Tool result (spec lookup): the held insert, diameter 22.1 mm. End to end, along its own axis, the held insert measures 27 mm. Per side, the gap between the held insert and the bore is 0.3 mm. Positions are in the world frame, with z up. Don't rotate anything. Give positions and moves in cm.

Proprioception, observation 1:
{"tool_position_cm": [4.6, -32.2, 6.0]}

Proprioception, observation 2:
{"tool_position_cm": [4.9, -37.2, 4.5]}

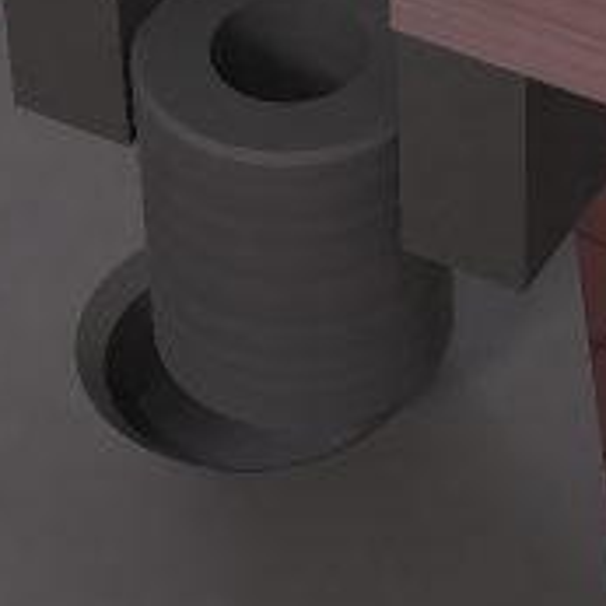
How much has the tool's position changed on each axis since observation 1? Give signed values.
[0.3, -5.0, -1.5]
